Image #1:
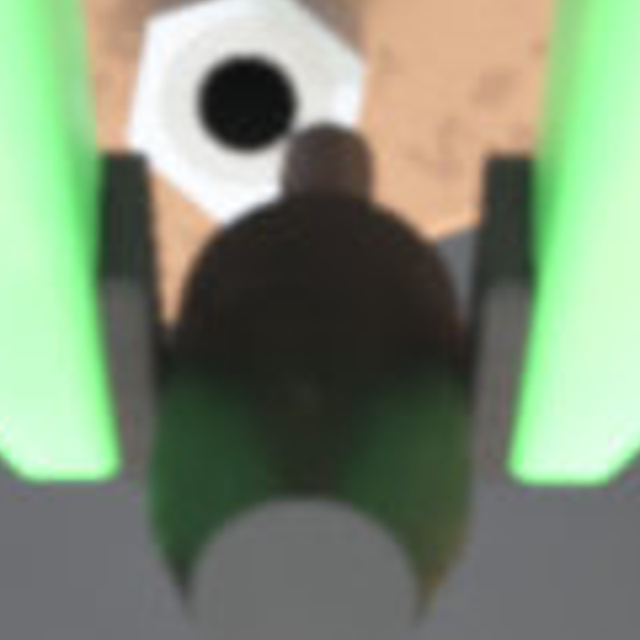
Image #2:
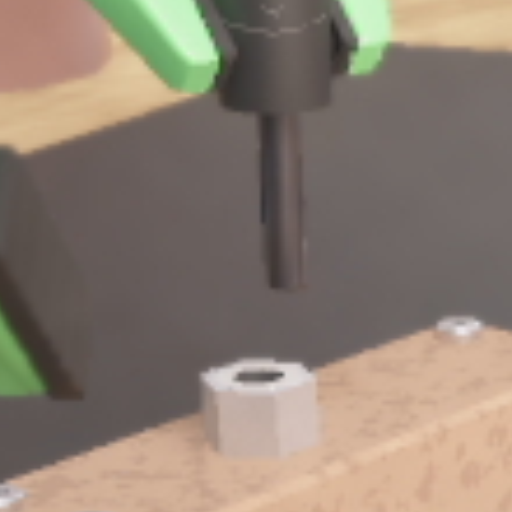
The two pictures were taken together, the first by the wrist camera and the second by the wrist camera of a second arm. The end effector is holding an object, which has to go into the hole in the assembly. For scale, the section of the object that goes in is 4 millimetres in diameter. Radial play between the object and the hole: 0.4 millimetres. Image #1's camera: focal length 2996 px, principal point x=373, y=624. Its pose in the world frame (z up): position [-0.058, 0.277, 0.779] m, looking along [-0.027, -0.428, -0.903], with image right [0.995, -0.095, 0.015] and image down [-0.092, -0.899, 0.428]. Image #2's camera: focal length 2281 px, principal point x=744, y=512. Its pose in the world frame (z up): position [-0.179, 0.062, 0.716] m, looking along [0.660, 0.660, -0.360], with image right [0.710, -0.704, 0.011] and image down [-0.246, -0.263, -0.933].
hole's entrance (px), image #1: x=247, y=104
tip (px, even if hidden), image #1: x=327, y=160
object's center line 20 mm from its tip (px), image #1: x=317, y=347
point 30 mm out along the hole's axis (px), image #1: x=227, y=335
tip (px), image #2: x=287, y=287
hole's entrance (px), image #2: x=258, y=376
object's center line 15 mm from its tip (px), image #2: x=278, y=132
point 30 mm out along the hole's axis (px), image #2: x=236, y=61
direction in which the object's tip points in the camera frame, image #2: [-0.03, 0.91, 0.41]
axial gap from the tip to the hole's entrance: 8 mm
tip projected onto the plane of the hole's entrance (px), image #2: x=292, y=370
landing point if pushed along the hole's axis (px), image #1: x=327, y=107
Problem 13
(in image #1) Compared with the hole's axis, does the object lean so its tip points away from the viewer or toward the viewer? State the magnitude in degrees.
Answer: 3° toward
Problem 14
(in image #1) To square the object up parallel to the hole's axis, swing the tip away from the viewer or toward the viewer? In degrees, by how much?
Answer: 3° away
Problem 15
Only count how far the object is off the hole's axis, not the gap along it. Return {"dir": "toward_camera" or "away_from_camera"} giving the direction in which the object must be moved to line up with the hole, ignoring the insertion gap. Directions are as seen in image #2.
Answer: {"dir": "toward_camera"}
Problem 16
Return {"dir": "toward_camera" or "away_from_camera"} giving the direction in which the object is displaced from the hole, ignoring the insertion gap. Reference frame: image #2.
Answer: {"dir": "away_from_camera"}
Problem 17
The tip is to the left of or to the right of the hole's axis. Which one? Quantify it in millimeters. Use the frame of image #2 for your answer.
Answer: 3 mm right
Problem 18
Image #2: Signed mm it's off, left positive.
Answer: -3 mm
